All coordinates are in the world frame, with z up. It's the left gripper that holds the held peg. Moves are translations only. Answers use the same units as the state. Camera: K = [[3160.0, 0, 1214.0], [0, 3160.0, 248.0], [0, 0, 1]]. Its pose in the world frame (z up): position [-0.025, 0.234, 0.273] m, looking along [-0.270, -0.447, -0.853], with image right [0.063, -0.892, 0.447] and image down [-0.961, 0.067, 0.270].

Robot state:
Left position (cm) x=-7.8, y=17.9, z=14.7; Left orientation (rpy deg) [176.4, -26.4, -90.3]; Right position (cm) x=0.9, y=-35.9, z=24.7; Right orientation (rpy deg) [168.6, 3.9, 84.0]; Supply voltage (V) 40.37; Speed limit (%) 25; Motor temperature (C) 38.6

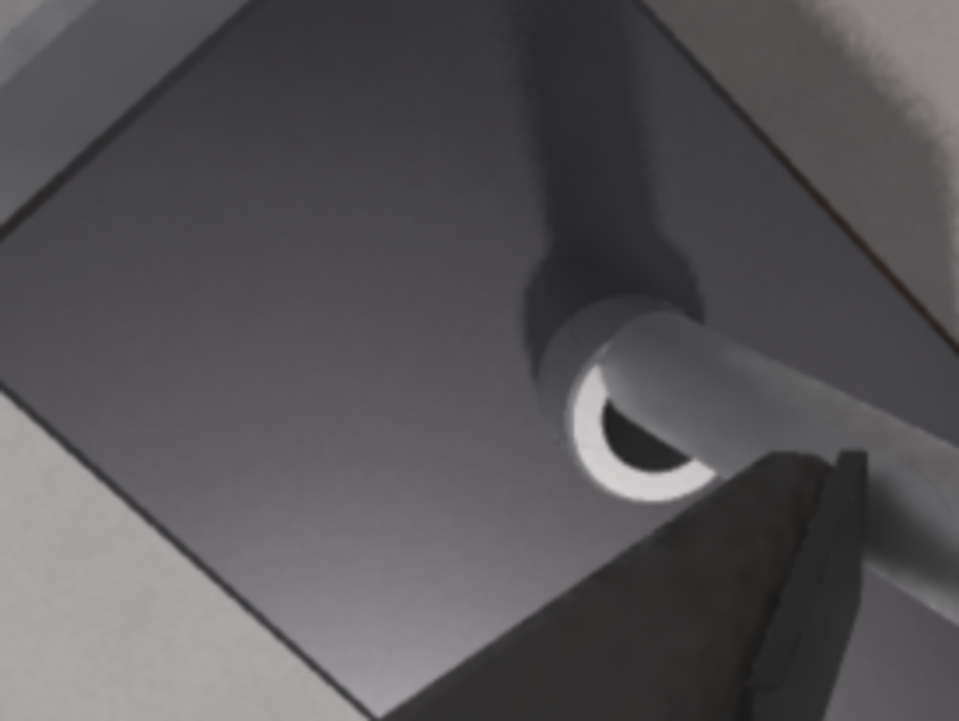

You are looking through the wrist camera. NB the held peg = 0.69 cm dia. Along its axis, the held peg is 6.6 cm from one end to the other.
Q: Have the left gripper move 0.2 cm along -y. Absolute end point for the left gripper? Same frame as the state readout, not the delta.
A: x=-7.8, y=17.7, z=14.7

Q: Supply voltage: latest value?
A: 40.37 V
